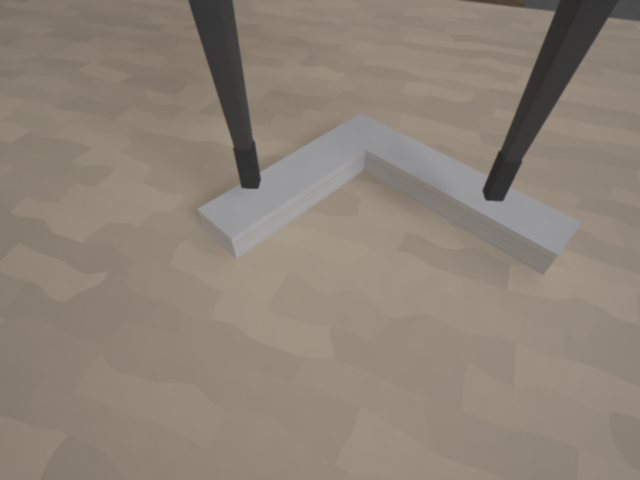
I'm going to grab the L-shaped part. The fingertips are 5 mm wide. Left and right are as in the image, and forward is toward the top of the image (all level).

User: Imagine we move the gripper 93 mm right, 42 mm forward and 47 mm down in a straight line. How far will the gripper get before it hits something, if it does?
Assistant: About 48 mm
